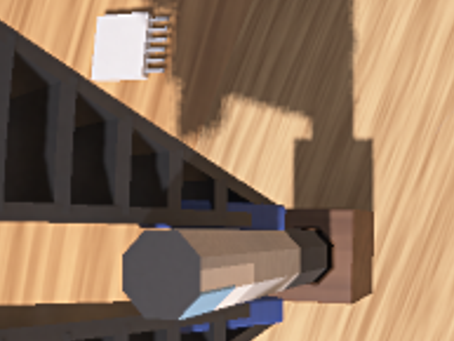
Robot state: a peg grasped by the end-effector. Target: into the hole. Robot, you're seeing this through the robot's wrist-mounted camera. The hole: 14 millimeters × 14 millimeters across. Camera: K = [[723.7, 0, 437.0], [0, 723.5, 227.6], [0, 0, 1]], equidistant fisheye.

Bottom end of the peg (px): (301, 255)
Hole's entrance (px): (306, 255)
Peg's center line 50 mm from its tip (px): (232, 265)
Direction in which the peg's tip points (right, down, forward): [0.08, 0.00, 1.00]
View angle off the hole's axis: 14.8°
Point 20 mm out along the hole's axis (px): (284, 258)
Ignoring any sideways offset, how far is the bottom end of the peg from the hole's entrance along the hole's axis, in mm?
Unclear when looking along the axis: about 0 to 13 mm. A side view would settle it.
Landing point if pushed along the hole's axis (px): (306, 255)
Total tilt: 0.1°
